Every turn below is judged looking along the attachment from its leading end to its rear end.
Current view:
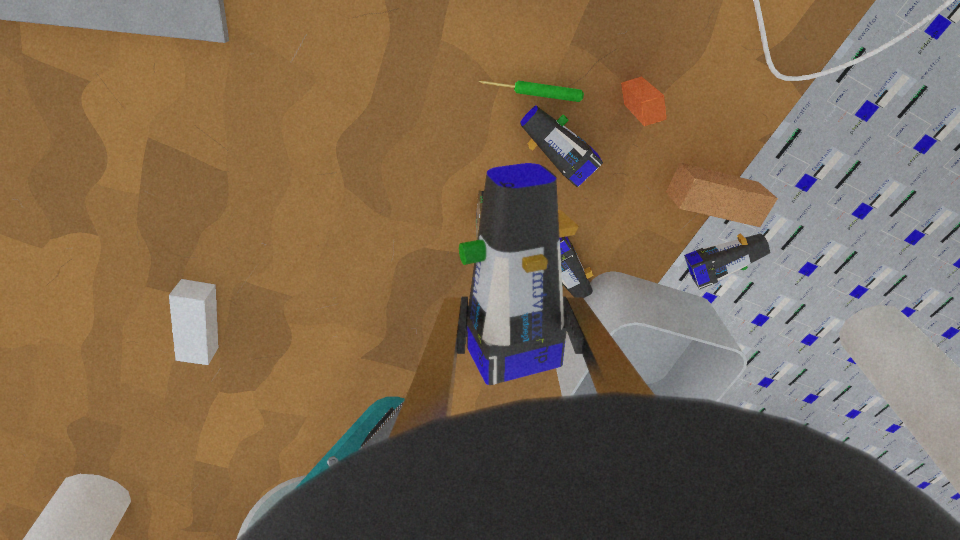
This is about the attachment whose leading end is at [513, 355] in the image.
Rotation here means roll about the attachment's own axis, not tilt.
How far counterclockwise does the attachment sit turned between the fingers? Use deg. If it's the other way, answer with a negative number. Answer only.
-20
